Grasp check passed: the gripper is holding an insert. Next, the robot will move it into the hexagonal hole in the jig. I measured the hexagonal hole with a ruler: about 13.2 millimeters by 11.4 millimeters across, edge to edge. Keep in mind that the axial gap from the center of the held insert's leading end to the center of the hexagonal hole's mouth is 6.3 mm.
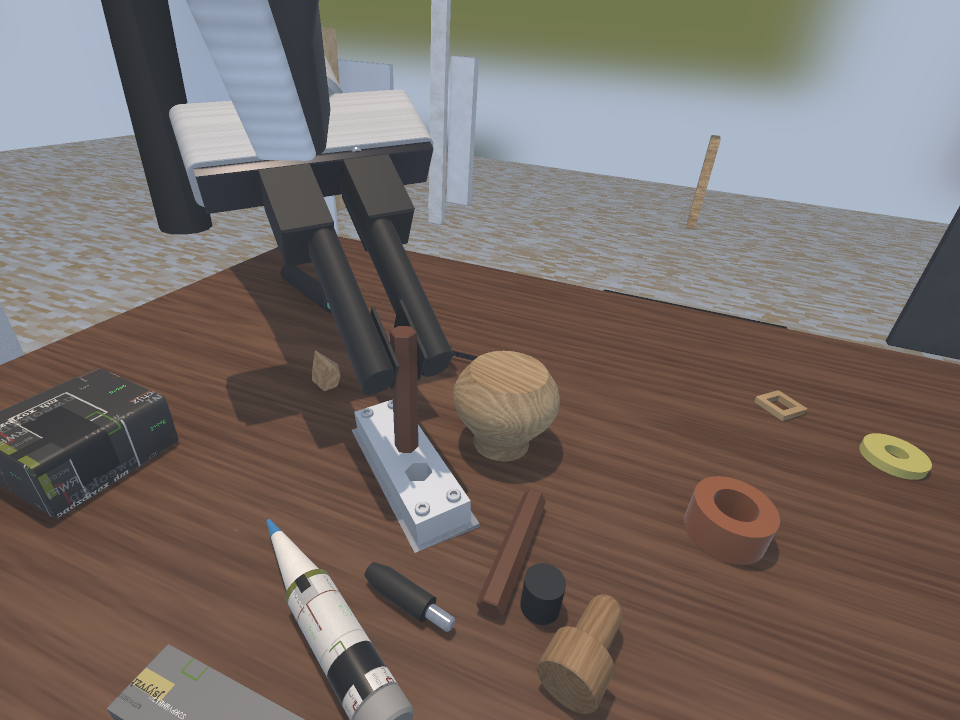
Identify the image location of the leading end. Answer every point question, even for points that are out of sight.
(406, 446)
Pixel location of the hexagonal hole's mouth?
(418, 471)
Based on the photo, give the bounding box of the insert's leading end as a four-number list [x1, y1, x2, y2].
[396, 440, 416, 453]
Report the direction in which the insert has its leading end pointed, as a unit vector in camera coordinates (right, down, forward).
[-0.05, 0.85, 0.52]
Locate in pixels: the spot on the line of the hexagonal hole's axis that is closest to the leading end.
(417, 462)
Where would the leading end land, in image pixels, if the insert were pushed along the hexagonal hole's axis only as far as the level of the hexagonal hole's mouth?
(407, 456)
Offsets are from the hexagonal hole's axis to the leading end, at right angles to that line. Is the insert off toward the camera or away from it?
away
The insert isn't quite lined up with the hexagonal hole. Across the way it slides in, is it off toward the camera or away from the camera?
away
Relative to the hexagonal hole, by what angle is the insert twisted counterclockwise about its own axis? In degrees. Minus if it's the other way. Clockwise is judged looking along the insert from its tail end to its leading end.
0
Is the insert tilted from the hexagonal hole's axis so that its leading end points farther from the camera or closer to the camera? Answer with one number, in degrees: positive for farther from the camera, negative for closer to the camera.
-2
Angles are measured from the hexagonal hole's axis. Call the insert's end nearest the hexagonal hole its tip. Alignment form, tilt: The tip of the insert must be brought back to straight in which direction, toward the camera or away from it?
The tip must be brought back 2° away from the camera.
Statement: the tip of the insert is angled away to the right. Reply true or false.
false
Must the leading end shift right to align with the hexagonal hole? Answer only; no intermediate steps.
yes
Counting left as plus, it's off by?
4.3 mm
